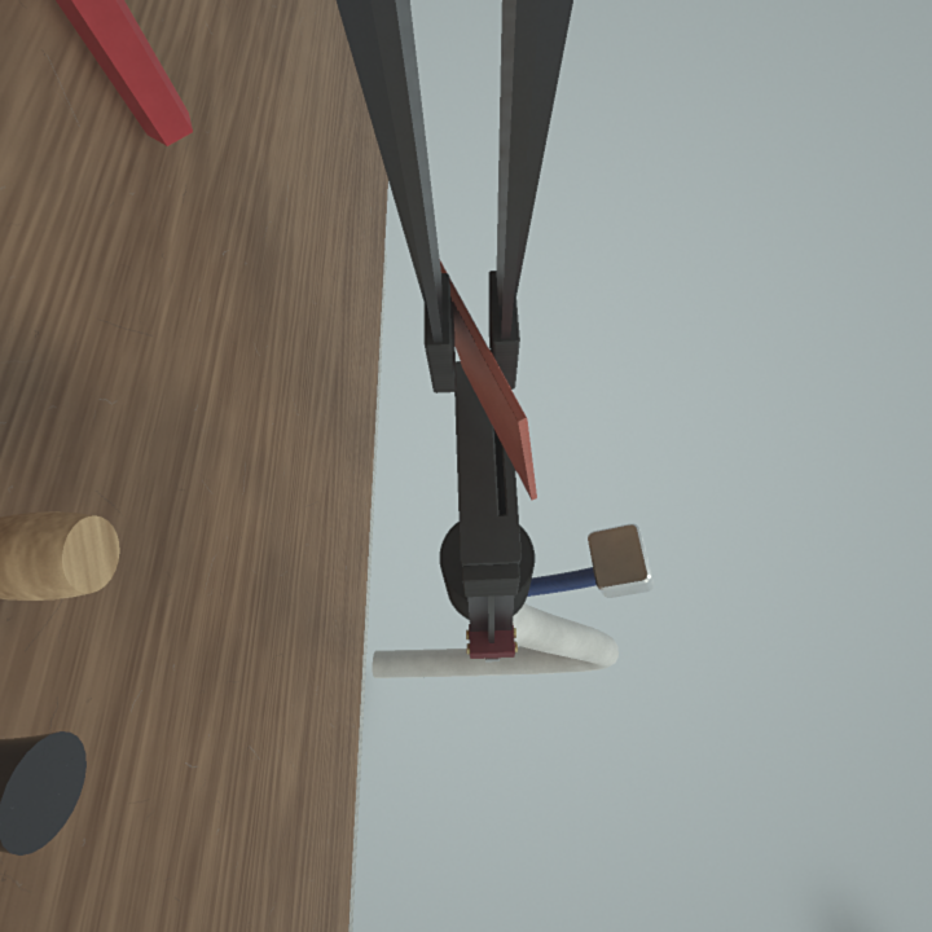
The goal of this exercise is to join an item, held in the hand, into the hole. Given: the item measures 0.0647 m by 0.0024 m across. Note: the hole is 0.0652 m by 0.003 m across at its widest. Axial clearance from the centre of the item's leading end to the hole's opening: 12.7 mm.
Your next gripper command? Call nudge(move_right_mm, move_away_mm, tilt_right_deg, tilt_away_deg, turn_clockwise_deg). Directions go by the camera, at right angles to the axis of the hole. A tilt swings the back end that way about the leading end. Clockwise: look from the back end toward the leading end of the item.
nudge(0.2, 0.7, 7, 1, 22)
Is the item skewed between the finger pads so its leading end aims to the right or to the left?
Right
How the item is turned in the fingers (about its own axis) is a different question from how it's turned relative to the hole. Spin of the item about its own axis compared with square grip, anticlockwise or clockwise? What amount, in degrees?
Anticlockwise, 22.4 degrees
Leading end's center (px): (498, 429)
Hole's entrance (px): (498, 439)
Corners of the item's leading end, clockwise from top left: (463, 368), (468, 366), (536, 497), (531, 500)
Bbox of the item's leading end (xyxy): [463, 366, 536, 500]
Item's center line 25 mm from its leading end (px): (491, 404)
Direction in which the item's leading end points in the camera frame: [0.16, 0.30, 0.94]
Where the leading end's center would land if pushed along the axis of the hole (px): (497, 441)
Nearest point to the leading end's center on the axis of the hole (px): (498, 428)
